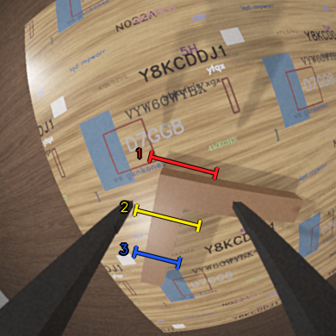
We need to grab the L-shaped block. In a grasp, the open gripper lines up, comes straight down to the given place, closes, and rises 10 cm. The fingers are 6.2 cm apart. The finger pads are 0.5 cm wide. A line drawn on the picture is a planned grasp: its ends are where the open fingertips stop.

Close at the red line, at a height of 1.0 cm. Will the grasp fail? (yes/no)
yes
